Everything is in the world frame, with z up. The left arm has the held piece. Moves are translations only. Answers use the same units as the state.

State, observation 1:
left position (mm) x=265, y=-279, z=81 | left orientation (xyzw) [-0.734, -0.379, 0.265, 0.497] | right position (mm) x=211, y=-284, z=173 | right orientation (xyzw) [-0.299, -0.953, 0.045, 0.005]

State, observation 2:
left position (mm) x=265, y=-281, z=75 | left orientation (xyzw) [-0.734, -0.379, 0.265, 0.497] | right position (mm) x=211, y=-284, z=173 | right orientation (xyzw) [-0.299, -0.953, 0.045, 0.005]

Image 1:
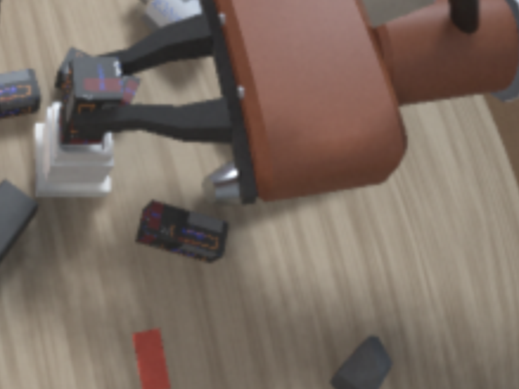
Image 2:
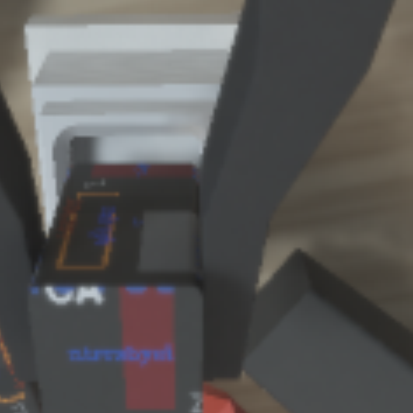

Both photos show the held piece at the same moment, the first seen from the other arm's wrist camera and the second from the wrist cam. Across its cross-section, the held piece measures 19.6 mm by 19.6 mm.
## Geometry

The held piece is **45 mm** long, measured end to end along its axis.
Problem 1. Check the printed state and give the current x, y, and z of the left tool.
x=265, y=-281, z=75
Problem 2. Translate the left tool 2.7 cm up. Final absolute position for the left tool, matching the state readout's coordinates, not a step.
x=265, y=-281, z=102
